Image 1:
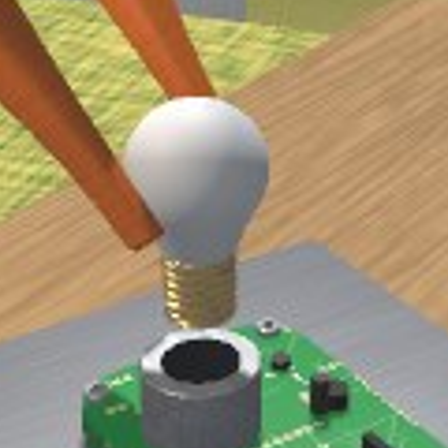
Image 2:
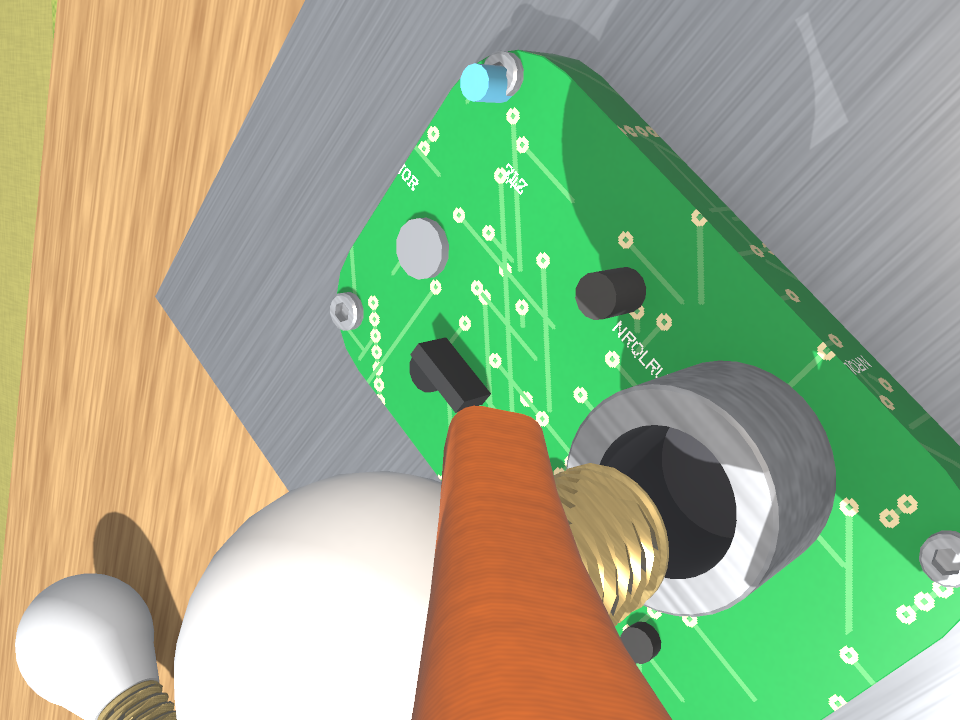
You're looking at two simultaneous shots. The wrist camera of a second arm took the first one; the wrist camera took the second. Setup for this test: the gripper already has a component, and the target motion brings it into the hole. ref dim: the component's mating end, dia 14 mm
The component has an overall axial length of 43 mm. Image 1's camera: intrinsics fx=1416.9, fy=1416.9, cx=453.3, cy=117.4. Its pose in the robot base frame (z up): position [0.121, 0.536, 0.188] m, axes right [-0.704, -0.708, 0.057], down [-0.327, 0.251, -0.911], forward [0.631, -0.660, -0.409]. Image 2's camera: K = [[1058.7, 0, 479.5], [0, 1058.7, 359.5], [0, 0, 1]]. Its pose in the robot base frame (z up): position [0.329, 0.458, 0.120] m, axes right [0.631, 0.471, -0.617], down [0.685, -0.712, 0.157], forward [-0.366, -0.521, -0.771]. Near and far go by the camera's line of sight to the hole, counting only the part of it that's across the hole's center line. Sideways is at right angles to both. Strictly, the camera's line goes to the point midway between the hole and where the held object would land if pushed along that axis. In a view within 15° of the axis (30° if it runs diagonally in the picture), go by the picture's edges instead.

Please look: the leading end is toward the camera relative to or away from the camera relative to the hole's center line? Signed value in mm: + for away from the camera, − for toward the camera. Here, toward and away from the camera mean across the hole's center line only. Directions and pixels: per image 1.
0.2
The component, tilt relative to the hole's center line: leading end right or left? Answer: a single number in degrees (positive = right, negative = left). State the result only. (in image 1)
1
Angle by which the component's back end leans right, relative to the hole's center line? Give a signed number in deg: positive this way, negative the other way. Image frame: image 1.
-1
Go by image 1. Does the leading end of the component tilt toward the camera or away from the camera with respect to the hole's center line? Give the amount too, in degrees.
0 degrees
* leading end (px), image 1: [200, 311]
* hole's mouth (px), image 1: [201, 360]
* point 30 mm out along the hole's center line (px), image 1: [198, 223]
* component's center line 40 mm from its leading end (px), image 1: [195, 118]
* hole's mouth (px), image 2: [662, 502]
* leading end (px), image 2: [603, 536]
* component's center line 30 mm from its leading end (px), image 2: [375, 664]
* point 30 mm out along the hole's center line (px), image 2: [472, 605]
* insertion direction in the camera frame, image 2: [0.62, -0.16, 0.77]
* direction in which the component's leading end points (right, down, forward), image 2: [0.61, -0.16, 0.78]
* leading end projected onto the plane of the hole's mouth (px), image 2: [662, 504]
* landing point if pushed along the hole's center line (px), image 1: [201, 359]
